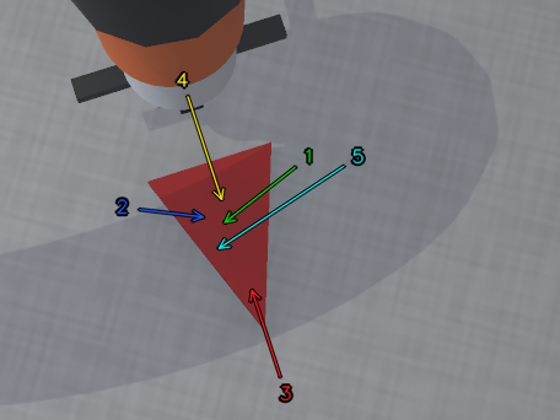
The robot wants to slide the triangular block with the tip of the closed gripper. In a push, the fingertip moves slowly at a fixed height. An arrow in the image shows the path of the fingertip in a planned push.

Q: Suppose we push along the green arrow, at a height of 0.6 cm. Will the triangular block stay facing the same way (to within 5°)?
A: No.
